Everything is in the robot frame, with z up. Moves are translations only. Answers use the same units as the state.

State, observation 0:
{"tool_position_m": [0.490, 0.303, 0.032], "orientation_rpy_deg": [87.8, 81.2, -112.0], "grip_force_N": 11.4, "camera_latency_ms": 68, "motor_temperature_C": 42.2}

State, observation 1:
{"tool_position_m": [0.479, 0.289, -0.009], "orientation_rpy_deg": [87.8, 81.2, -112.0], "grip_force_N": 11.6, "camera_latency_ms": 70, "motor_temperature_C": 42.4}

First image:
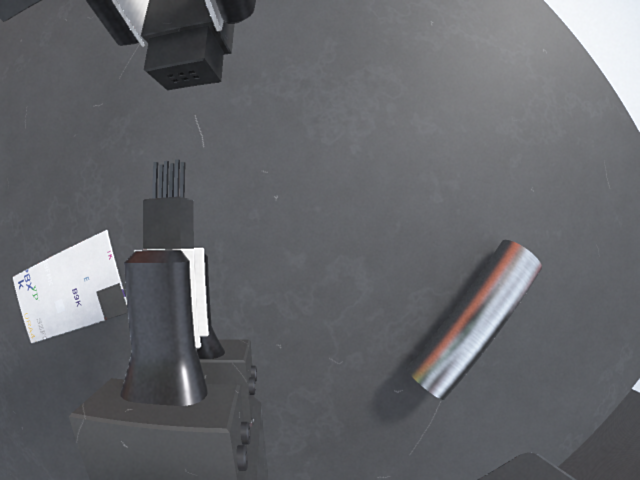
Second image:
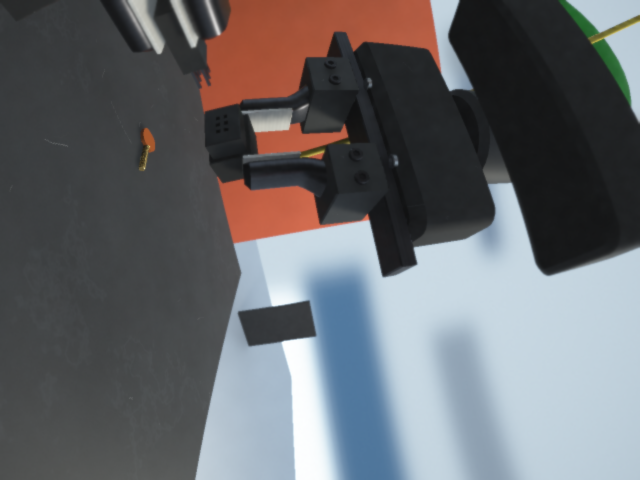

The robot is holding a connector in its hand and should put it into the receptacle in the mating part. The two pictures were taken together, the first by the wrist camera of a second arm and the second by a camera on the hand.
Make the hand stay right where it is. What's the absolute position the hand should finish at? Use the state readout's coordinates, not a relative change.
[0.479, 0.289, -0.009]

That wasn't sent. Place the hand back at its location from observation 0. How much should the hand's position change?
[0.011, 0.014, 0.041]
